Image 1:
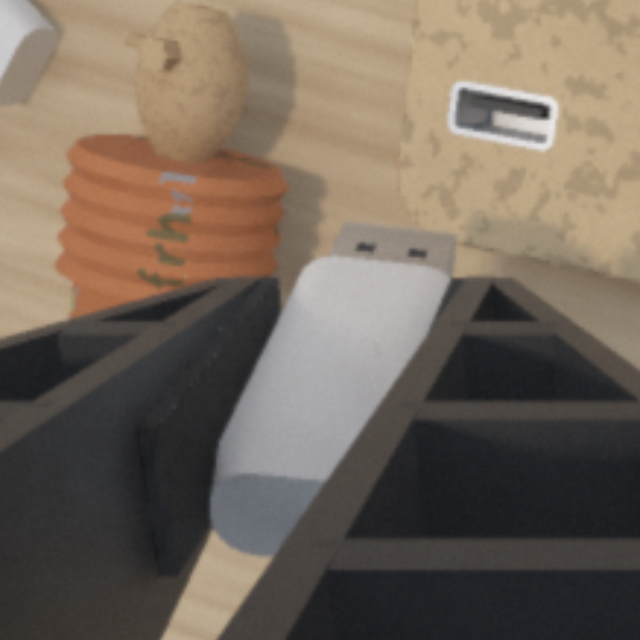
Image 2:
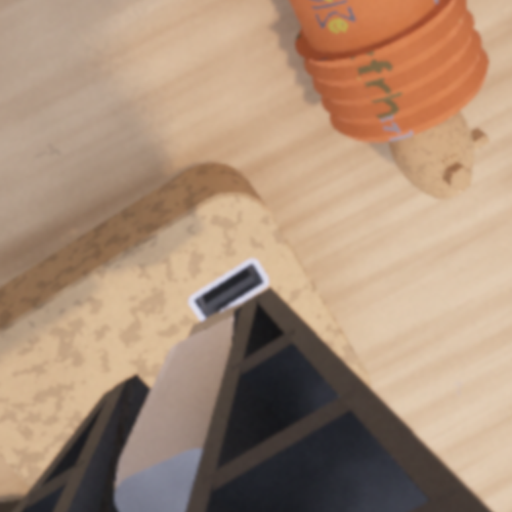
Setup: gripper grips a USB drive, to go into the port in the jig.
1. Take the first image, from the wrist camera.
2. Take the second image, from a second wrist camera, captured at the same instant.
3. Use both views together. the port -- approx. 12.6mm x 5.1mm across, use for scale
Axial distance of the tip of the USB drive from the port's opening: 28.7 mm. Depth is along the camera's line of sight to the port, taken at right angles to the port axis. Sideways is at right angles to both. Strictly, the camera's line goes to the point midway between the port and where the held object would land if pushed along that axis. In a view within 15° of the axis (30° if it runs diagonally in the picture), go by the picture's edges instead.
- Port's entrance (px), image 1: [502, 115]
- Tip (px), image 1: [400, 245]
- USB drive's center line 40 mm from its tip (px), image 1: [320, 466]
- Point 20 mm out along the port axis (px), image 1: [441, 121]
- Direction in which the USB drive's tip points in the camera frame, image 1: [0.00, -0.50, 0.86]
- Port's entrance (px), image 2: [229, 291]
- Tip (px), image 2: [233, 320]
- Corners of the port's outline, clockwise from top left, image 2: [191, 299], [252, 261], [265, 282], [205, 320]
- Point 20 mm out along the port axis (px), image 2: [260, 348]
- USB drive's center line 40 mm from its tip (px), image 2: [186, 460]
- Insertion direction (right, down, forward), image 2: [-0.27, -0.41, 0.87]
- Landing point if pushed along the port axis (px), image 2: [190, 239]
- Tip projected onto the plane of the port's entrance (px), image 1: [492, 217]
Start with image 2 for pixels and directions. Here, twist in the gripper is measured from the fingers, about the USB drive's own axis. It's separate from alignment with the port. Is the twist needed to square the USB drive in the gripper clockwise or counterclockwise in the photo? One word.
counterclockwise
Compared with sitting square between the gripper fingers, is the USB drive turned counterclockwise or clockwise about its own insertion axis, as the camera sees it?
Clockwise
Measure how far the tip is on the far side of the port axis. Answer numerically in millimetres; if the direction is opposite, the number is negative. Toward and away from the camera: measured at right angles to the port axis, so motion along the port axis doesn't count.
-12.9
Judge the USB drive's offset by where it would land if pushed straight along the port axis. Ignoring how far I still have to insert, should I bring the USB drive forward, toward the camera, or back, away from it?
I should bring it back.
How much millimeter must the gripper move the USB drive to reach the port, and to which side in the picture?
1.6 mm to the right
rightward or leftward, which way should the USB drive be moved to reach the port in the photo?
rightward
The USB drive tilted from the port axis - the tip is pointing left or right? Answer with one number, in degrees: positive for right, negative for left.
+17.4
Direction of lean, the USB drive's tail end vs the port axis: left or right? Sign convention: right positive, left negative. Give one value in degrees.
-17.4
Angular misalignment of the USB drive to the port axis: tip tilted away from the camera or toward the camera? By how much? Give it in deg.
Away, 16.0°
